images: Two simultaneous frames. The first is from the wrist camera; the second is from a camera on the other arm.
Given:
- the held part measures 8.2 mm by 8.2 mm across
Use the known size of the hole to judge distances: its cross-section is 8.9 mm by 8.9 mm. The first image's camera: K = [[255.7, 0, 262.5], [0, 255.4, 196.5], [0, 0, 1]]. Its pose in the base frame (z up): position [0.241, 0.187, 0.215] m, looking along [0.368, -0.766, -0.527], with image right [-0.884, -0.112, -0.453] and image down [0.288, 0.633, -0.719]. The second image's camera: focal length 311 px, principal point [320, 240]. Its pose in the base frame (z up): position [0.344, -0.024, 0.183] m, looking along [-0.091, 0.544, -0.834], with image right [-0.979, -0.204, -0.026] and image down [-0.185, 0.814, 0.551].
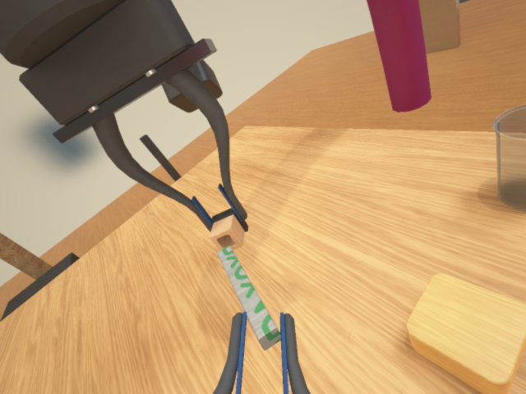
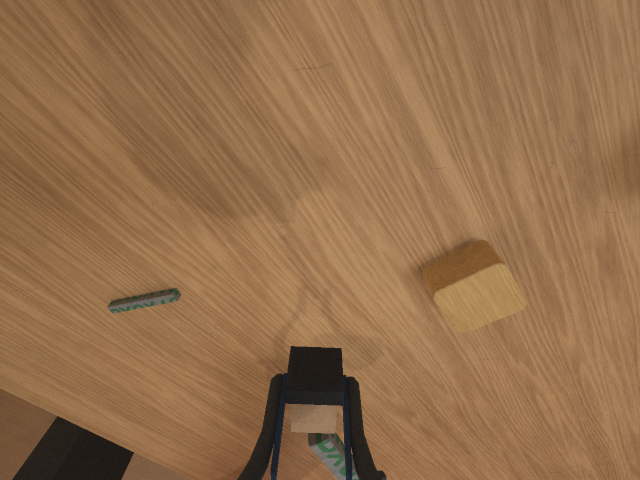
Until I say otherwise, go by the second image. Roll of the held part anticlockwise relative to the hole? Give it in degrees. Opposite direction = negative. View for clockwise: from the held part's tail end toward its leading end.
-7
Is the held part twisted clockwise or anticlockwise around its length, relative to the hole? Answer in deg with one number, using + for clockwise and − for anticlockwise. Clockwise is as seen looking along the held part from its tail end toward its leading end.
+7
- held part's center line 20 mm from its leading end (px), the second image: [336, 456]
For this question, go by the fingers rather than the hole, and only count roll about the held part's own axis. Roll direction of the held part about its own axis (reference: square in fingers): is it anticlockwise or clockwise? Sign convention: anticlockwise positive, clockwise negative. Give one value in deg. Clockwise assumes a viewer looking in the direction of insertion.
+22
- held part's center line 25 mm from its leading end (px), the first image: [240, 281]
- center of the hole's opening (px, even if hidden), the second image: [313, 412]
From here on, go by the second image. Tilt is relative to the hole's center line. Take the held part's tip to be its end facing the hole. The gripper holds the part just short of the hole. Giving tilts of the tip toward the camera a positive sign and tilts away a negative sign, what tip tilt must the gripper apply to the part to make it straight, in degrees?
-6°
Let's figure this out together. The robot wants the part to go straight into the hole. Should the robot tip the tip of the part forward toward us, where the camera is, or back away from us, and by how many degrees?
Back away from us, 6 degrees.
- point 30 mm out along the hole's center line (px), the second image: [311, 461]
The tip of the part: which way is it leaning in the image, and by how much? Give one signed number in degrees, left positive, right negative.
25°
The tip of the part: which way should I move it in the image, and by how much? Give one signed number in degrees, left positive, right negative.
-25°
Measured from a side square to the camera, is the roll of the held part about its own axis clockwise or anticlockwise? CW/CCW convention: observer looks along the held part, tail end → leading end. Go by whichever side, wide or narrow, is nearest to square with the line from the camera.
anticlockwise
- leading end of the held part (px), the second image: [317, 432]
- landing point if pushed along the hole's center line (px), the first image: [228, 241]
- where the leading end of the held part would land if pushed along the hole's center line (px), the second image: [318, 412]
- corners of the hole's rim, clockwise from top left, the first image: [215, 239], [228, 234], [236, 244], [223, 249]
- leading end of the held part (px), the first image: [225, 253]
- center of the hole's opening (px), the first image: [226, 242]
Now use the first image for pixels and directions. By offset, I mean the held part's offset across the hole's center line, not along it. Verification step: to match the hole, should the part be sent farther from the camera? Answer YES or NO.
YES
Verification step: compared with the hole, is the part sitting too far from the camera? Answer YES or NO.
NO
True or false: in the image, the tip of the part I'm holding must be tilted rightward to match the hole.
True
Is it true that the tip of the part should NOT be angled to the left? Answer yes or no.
yes
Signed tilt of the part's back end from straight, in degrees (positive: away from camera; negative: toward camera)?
-12°
